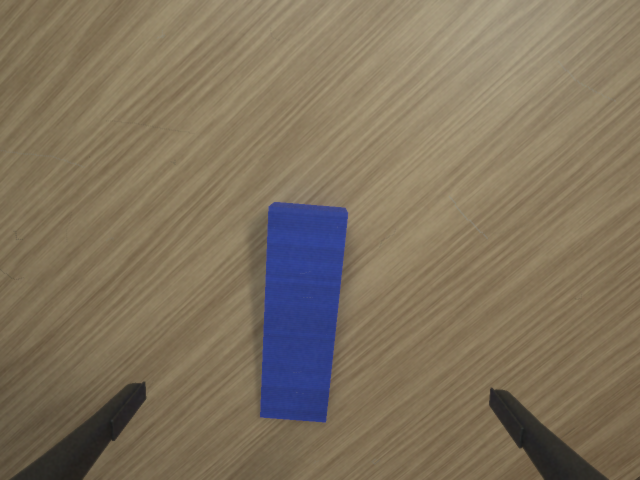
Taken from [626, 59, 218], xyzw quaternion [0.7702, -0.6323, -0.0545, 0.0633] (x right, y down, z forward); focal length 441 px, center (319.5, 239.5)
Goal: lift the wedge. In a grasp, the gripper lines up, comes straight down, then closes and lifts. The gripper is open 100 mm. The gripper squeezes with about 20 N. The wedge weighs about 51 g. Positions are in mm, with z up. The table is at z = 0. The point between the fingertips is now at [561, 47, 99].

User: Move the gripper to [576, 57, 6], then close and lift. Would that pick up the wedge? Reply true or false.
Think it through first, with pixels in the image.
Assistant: Open fingertips: [203, 265] and [406, 268]
Their height above the table: 6 mm
Way in: clear.
The fingers overlap it by 14 mm from their tips.
Width at the pads: 35 mm
Once gripped, the pads press on it head-on.
Weight: about 51 g
Center of mass: [302, 291], 12 mm horizontally from the middle of where it's gripped
The pads can hold that.
Answer: true

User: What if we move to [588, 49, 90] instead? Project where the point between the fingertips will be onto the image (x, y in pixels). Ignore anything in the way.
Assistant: [328, 296]

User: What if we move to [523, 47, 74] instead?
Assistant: [297, 454]

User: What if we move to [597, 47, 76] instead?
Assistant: [339, 260]
